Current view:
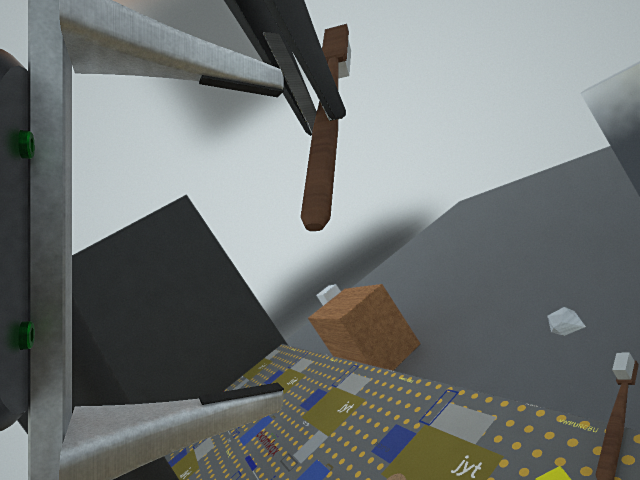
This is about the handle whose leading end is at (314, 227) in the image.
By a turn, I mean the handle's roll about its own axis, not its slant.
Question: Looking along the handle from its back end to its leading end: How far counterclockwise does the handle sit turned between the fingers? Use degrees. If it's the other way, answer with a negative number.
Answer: 29
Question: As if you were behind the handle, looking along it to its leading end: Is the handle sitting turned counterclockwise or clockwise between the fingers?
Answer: Counterclockwise
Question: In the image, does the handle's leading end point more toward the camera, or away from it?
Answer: Toward
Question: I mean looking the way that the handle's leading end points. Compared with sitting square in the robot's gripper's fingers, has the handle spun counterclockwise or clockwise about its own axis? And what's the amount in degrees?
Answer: Counterclockwise, 29 degrees
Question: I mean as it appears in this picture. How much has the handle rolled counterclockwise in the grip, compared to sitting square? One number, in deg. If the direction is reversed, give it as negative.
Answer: -29
